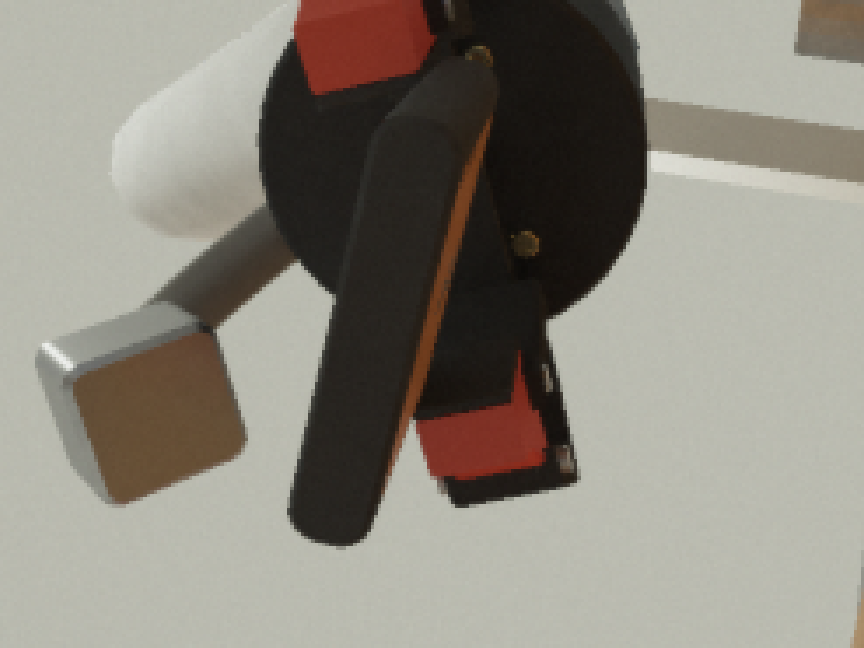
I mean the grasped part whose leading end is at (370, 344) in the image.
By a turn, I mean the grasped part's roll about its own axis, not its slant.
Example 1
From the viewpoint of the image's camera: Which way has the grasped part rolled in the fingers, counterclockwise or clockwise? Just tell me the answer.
Clockwise
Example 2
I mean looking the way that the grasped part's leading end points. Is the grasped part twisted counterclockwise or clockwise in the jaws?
Counterclockwise
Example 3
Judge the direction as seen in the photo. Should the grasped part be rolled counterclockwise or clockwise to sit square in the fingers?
Counterclockwise
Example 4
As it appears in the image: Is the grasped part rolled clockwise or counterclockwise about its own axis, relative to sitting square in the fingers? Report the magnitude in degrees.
28° clockwise
